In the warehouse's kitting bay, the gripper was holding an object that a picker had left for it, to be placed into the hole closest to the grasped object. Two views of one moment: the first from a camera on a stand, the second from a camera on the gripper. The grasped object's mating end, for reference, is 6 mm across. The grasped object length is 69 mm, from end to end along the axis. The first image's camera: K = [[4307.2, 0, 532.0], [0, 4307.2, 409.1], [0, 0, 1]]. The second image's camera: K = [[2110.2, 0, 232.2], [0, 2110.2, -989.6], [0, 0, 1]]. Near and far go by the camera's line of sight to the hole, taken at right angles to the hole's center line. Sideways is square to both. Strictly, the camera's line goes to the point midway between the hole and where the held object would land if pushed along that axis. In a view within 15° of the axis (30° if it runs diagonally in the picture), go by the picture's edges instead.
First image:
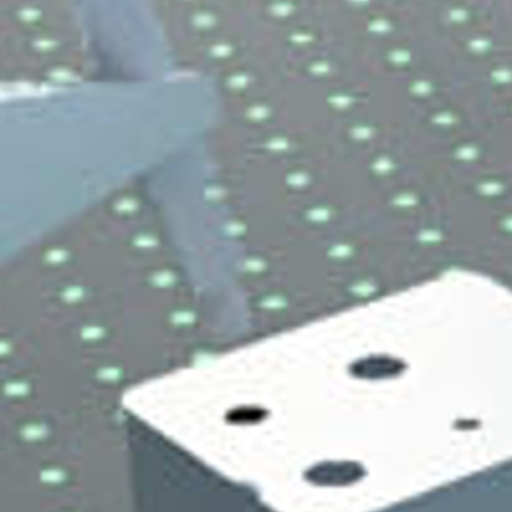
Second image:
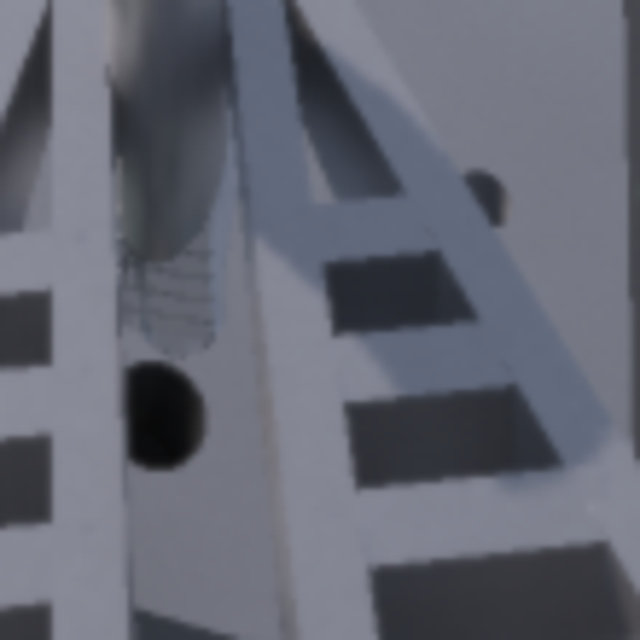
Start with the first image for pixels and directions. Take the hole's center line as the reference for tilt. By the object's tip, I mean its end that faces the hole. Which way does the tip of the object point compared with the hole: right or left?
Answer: Right
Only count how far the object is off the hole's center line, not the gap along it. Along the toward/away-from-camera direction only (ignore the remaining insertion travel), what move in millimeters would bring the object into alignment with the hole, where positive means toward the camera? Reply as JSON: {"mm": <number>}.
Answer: {"mm": 0.9}
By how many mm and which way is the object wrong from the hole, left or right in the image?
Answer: 1.0 mm left
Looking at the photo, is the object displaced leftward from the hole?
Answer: Yes
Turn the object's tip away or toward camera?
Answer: away
